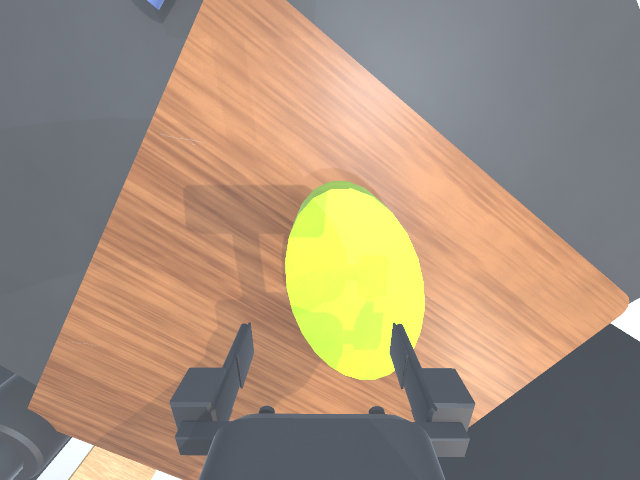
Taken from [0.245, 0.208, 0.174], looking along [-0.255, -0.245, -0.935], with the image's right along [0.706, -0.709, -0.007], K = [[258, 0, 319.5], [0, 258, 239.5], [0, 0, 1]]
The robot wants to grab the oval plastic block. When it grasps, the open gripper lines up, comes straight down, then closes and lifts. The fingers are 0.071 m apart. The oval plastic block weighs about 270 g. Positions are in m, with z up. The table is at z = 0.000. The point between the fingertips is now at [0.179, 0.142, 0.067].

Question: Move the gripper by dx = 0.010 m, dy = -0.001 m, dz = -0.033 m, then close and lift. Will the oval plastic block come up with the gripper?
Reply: No.
